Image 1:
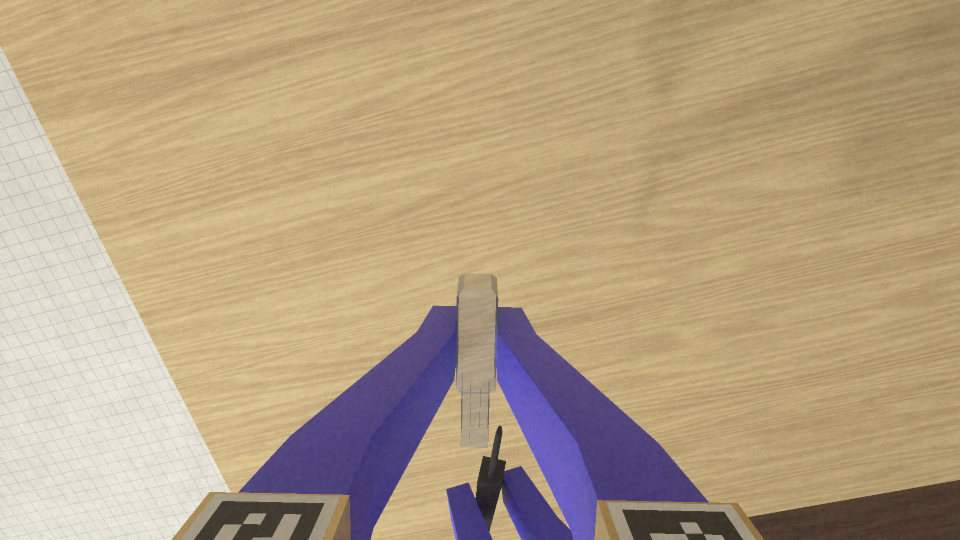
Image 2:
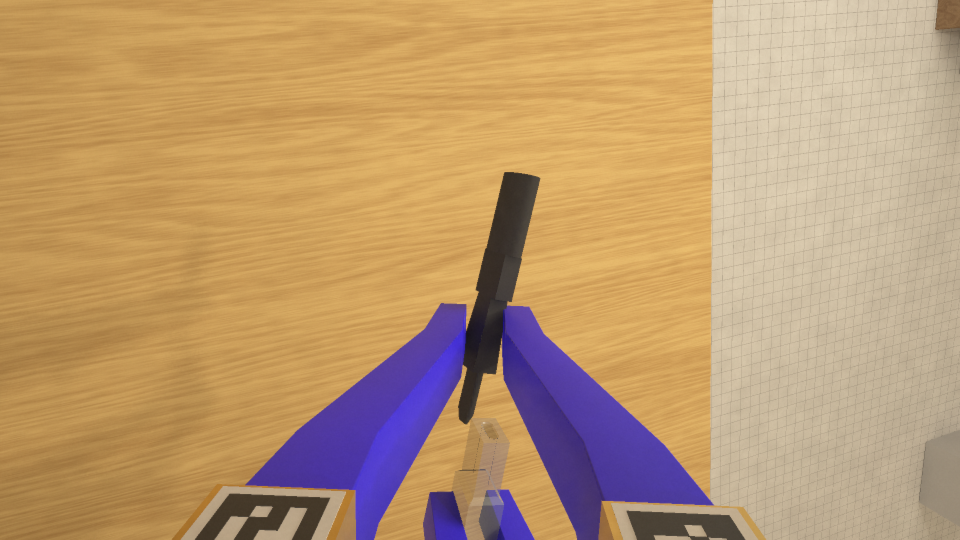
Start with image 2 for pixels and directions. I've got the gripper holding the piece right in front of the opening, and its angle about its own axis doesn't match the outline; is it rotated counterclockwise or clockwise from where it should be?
It's rotated 9.2° counterclockwise from where it should be.

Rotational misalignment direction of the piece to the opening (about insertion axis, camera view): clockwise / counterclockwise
counterclockwise

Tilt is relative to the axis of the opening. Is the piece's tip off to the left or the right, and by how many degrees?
The left, 2.8°

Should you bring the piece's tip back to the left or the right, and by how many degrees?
The right, 2.8°

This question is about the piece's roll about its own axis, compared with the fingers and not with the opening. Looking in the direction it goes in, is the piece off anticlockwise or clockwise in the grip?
anticlockwise

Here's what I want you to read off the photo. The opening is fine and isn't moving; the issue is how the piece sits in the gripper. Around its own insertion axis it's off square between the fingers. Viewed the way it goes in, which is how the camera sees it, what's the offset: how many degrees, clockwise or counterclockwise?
28.3 degrees counterclockwise

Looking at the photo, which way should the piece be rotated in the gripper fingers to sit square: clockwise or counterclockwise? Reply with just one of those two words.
clockwise

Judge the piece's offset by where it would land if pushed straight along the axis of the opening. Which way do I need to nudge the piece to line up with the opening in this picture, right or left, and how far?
Right, 8.3 mm

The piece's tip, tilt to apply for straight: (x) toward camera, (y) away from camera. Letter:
y

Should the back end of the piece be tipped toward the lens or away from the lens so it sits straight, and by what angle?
Toward the lens, 9.4°
